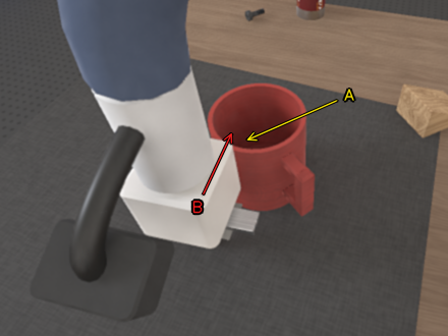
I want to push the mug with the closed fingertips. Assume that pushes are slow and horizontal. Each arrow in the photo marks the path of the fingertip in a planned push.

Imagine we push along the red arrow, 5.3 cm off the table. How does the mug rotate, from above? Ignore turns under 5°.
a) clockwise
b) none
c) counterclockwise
a
